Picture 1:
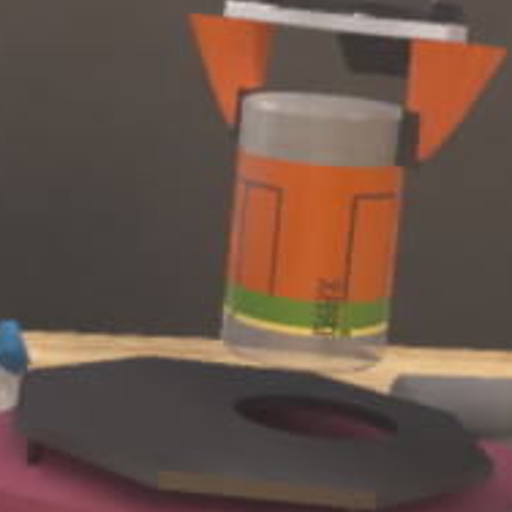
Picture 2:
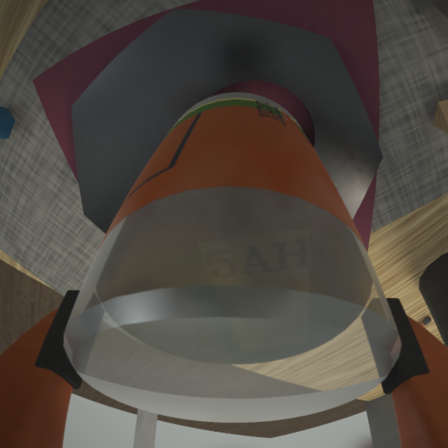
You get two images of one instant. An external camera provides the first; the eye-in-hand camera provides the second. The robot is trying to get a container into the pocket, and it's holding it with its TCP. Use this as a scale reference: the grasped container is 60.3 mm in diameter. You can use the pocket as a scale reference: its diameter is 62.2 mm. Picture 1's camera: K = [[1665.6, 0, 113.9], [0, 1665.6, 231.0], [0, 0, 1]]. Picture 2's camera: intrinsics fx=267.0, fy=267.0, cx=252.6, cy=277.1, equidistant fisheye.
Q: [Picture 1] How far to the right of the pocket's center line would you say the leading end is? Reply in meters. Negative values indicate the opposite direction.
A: -0.0080

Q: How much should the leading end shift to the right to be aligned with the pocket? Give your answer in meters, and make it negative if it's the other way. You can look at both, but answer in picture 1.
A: +0.0080

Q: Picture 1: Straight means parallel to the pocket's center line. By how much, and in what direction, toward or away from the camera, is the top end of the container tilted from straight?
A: 3° toward the camera

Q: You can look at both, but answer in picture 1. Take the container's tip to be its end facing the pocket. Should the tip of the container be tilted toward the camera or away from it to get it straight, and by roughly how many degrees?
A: Toward the camera, 3°

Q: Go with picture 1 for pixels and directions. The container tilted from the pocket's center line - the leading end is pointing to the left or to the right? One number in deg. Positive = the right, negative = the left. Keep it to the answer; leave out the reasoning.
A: +1
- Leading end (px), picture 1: (301, 351)
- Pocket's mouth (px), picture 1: (315, 416)
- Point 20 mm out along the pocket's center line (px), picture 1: (321, 364)
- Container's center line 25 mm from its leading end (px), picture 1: (308, 286)
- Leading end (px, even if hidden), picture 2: (236, 160)
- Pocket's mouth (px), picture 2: (253, 140)
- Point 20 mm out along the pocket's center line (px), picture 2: (255, 153)
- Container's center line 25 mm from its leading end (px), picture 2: (235, 189)
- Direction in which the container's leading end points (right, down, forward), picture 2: [-0.03, -0.76, 0.65]
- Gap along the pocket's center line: 0.0235 m
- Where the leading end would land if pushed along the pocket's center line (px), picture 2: (237, 143)
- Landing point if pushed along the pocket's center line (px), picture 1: (294, 412)
